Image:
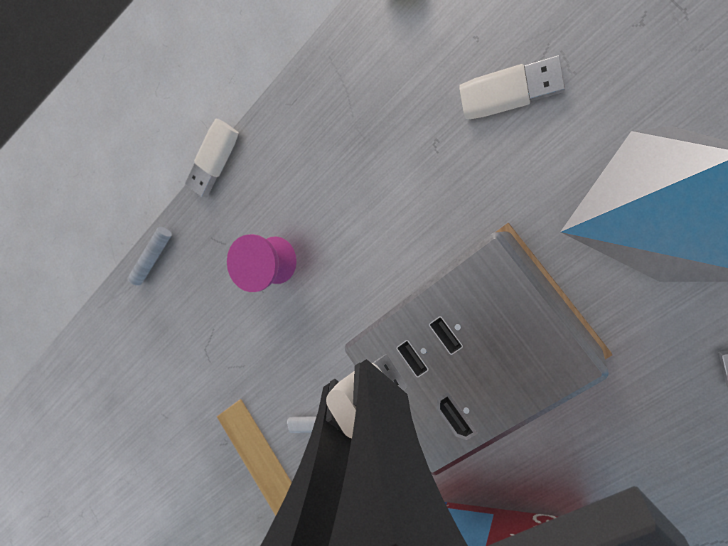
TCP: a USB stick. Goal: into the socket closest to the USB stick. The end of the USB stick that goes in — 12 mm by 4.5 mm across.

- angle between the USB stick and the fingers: 34 degrees
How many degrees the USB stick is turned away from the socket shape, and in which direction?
3° clockwise
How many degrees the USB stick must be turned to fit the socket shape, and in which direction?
3° counterclockwise
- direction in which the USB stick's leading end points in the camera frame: [0.38, -0.10, 0.92]
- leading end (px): [391, 373]
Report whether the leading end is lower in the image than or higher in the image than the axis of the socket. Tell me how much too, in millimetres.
higher, 0.7 mm
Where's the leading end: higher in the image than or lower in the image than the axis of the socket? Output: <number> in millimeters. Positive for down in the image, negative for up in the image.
-0.7
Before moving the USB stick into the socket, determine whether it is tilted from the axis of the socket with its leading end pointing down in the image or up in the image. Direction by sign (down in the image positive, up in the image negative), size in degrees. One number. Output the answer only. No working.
0
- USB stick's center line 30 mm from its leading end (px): [353, 406]
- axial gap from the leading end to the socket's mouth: 20.7 mm
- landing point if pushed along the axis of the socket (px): [410, 356]
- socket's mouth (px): [412, 358]
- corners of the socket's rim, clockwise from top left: [396, 347], [407, 340], [428, 369], [417, 376]
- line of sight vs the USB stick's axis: 26 degrees
